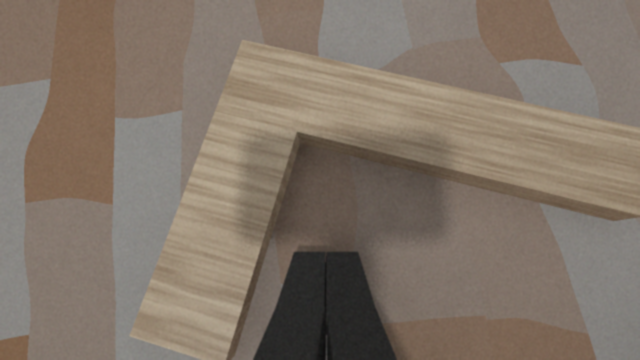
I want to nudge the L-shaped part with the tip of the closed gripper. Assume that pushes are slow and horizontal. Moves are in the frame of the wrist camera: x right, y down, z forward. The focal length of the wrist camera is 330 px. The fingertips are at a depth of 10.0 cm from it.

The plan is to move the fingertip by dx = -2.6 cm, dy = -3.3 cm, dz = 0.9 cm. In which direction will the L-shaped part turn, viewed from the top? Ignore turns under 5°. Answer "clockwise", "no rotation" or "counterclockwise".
clockwise
